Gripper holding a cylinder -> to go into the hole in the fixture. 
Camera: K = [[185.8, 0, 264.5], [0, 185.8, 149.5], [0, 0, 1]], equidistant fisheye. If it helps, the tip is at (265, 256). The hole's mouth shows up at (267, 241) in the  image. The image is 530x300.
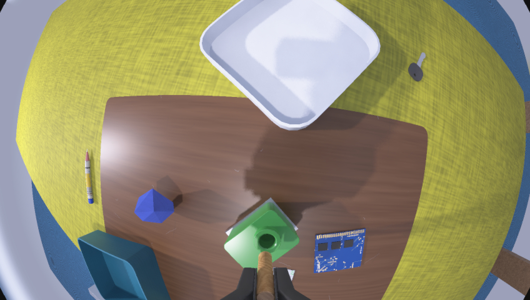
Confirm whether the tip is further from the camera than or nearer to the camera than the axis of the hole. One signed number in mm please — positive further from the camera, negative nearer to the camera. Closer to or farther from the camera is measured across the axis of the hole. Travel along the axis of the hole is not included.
10
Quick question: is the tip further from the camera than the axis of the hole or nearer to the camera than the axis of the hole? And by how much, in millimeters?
further, 10 mm
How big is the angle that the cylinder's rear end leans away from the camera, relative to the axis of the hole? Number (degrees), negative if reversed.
1
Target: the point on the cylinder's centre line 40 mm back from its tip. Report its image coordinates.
(265, 288)
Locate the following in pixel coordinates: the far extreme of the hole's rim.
(267, 249)
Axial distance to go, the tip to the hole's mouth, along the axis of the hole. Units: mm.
5 mm
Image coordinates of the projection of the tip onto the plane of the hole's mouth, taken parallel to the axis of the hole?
(265, 253)
